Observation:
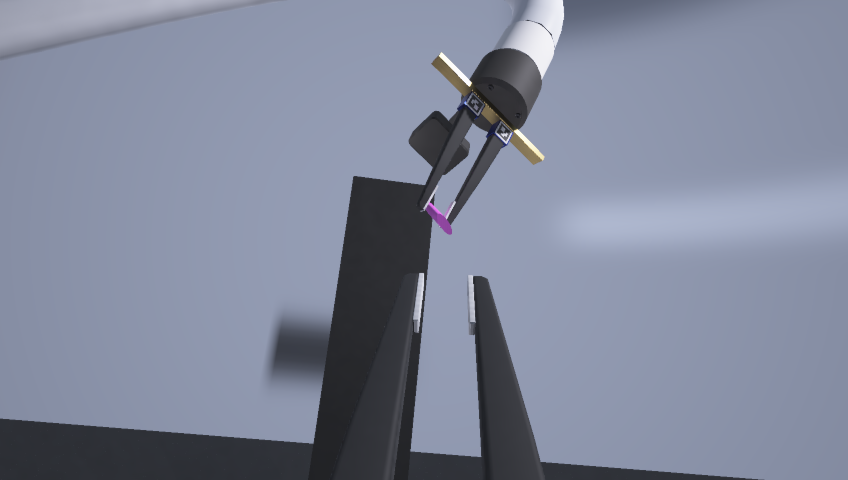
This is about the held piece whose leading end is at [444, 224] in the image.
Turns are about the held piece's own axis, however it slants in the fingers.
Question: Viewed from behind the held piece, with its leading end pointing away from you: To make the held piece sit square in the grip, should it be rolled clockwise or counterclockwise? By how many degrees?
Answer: clockwise, 16°

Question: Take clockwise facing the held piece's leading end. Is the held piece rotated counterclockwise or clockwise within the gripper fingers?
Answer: clockwise

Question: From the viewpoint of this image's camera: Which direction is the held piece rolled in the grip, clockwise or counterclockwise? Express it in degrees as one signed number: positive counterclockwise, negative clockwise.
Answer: -16
